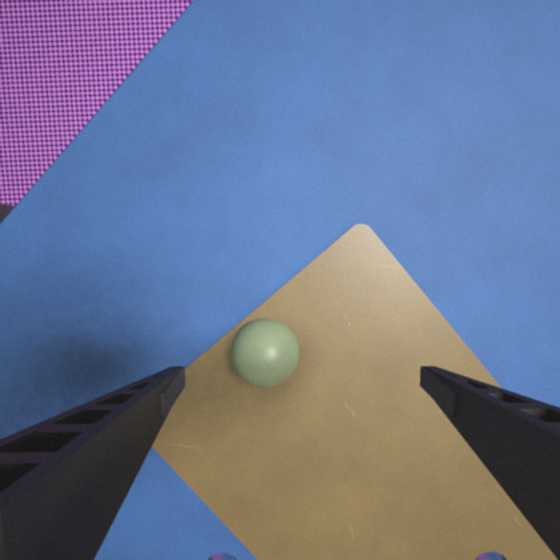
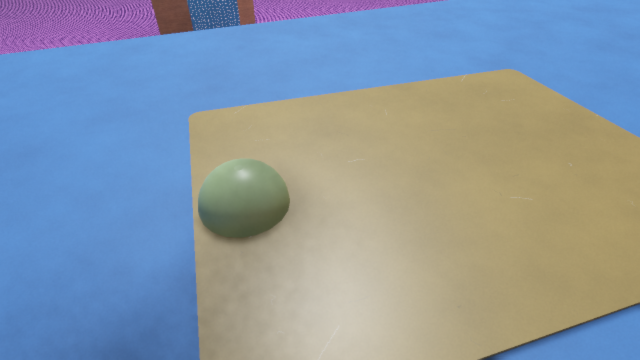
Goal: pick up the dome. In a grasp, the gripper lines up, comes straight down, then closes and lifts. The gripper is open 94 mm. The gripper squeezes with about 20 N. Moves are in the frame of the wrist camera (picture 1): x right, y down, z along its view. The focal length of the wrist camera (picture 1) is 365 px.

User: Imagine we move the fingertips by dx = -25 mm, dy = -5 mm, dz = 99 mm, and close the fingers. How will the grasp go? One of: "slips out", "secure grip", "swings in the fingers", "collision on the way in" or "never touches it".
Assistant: slips out

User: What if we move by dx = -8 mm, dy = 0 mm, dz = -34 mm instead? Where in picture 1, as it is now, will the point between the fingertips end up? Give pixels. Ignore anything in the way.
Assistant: (282, 405)

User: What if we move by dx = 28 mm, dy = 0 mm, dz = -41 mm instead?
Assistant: (409, 413)

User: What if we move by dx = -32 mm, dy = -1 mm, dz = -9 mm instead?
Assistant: (218, 381)

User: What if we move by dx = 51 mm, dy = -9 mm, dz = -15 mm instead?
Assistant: (446, 362)
